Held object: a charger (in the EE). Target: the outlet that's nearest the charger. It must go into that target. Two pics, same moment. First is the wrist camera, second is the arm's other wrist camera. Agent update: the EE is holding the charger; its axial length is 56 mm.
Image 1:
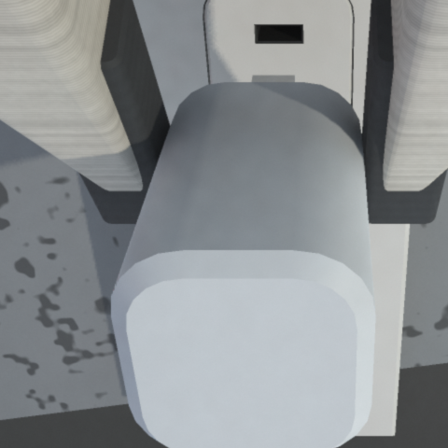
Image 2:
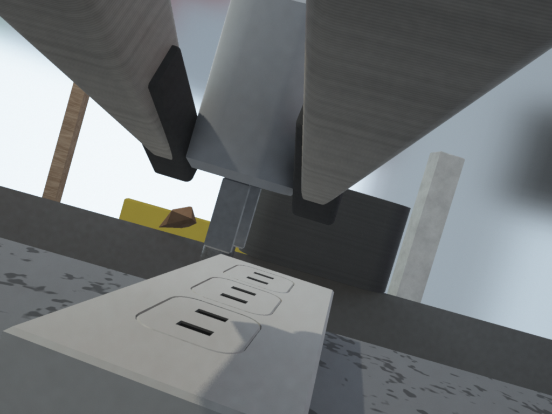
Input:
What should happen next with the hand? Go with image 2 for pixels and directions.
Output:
It's lined up and straight, so guide it straight in.

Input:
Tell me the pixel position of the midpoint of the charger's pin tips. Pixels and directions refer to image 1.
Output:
(275, 116)

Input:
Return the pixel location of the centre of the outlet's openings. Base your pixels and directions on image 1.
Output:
(280, 69)

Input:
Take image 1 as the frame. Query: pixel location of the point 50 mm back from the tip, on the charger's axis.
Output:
(250, 332)

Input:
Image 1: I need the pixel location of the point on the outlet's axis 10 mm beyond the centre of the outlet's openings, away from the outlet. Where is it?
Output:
(277, 93)

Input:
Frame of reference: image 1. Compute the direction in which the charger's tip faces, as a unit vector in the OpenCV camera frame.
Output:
[0.00, -0.57, 0.82]

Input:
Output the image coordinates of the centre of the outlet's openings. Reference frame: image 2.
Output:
(203, 321)

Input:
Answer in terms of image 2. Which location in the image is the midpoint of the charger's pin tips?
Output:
(224, 247)

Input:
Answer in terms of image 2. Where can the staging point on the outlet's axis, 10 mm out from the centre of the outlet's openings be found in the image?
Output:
(215, 281)

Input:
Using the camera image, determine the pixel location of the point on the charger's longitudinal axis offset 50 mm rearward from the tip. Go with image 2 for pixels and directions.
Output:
(284, 42)

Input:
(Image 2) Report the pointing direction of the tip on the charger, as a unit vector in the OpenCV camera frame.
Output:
[-0.28, 0.96, 0.04]

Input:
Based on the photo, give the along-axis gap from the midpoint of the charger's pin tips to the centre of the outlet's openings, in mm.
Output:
18 mm

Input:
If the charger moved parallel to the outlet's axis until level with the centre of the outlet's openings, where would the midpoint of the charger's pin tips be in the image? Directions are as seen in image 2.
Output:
(203, 321)

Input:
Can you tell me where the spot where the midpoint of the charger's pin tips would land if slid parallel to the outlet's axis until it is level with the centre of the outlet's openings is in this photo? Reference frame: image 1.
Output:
(281, 69)
